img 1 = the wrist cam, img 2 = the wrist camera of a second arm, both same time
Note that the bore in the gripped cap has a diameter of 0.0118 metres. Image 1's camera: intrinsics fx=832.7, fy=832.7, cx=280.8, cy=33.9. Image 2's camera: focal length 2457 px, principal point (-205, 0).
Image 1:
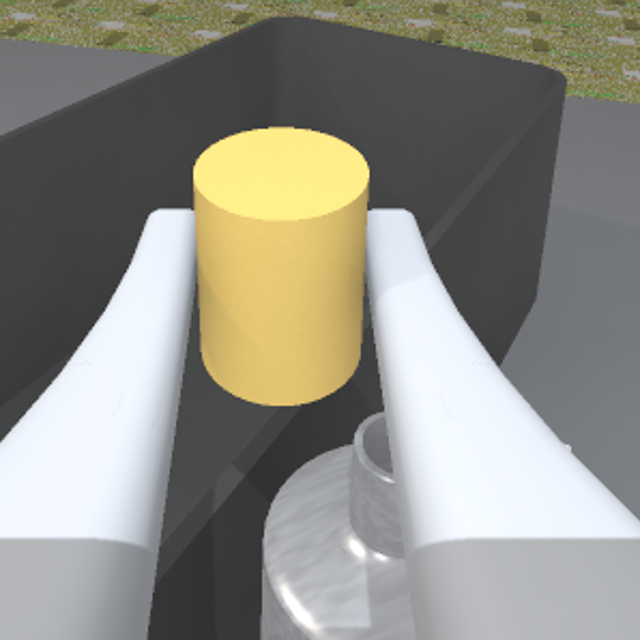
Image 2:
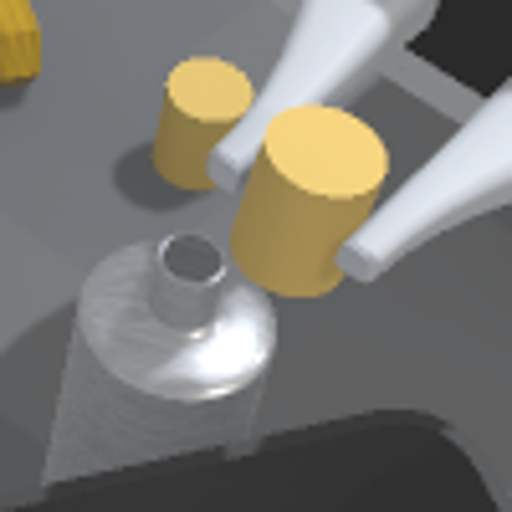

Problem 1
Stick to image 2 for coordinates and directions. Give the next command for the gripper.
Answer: Swing the gripped cap's back end 2.8° to the left and 2.8° nearer to the camera, pivoting on its lower end. Shift the gripped cap 12.0 mm to the left and 4.8 mm further from the camera. Then guide it straight on.
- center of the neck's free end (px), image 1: (401, 444)
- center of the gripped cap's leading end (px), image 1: (281, 345)
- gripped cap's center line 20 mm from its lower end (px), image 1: (281, 172)
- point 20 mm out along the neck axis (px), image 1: (415, 281)
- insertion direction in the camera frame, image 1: [-0.02, 0.95, 0.31]
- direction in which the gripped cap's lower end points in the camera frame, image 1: [0.00, 0.93, 0.37]
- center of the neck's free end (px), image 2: (192, 258)
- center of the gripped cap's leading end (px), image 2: (287, 252)
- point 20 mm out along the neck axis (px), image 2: (215, 166)
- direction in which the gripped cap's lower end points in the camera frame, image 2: [-0.10, 0.72, 0.69]
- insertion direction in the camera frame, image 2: [-0.04, 0.70, 0.72]
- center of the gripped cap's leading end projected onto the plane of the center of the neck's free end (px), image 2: (270, 309)
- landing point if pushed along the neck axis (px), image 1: (278, 445)
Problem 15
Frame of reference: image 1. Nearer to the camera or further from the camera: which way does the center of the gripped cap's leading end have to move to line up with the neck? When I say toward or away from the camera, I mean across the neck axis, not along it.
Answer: further
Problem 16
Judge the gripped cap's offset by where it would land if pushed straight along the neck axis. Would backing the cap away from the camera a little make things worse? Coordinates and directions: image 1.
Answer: No
